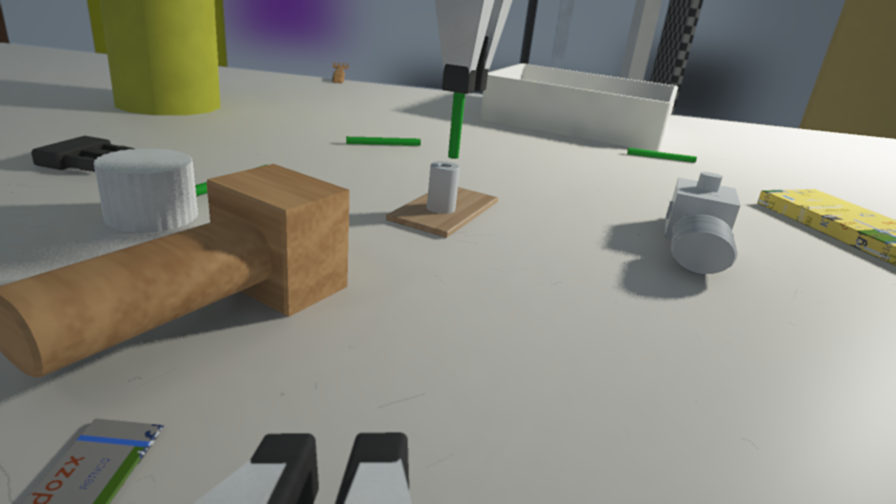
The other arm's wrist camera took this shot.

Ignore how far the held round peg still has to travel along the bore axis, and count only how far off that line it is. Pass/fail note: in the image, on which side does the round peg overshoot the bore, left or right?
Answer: Right

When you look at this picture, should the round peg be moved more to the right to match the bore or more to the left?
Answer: left

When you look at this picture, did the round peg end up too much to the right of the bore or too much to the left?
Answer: right

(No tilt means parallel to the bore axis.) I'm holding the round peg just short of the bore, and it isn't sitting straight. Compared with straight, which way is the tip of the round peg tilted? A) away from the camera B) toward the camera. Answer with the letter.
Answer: A

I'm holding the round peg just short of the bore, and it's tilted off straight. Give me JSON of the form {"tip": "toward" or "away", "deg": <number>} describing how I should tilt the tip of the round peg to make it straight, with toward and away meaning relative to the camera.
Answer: {"tip": "toward", "deg": 7}

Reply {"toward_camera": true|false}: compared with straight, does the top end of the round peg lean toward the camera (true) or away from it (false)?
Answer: {"toward_camera": true}
